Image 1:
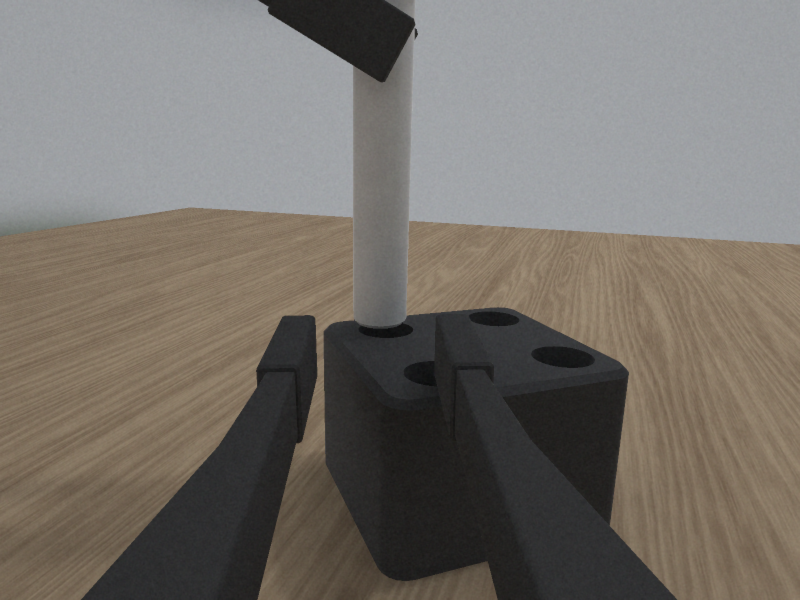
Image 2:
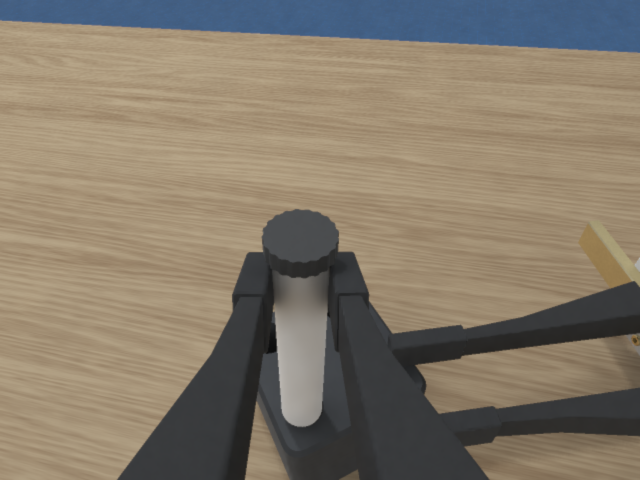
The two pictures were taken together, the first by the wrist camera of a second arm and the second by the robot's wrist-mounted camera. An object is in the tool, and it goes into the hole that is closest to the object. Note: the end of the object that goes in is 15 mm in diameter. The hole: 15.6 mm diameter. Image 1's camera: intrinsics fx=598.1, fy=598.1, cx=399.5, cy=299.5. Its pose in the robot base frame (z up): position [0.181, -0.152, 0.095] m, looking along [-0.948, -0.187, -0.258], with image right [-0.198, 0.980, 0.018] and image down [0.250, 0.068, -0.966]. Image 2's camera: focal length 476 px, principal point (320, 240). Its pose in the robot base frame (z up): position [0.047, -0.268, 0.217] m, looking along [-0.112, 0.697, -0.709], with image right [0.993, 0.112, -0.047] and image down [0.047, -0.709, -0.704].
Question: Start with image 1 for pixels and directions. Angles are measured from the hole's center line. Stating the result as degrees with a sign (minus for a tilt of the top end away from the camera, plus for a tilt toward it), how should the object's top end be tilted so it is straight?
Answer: -4°
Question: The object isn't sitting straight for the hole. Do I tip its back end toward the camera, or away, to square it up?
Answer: Away
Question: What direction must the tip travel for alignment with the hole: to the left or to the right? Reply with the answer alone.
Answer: Right
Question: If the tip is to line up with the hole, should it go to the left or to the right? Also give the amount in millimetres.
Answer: Right, 1.8 mm
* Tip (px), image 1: (379, 319)
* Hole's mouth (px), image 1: (385, 329)
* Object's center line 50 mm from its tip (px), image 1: (382, 137)
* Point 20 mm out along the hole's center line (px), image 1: (386, 260)
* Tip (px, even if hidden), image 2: (301, 408)
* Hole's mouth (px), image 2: (302, 406)
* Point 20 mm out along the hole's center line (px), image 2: (298, 381)
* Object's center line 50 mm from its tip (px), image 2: (301, 331)
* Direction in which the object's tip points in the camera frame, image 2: [-0.02, 0.71, 0.70]
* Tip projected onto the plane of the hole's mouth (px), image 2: (302, 411)
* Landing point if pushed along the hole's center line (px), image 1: (379, 328)
